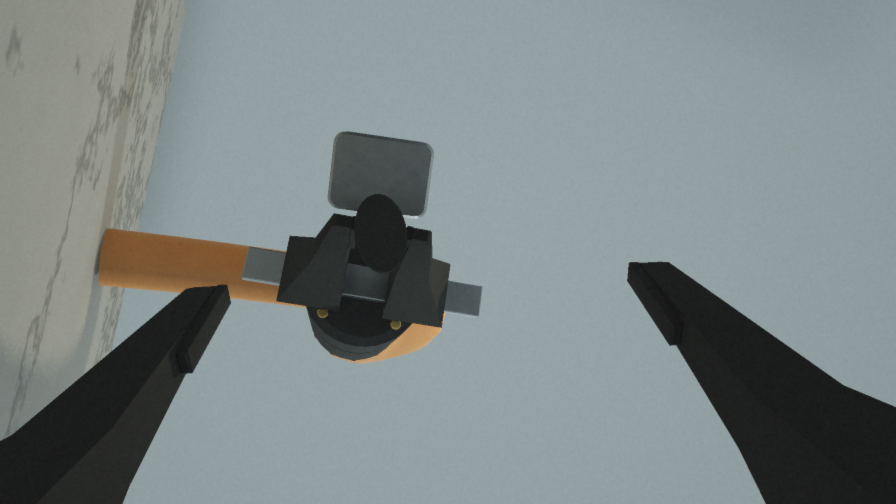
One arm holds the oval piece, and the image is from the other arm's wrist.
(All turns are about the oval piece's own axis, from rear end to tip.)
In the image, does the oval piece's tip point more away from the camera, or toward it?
toward
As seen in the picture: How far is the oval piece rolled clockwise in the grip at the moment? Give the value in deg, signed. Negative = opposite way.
-18
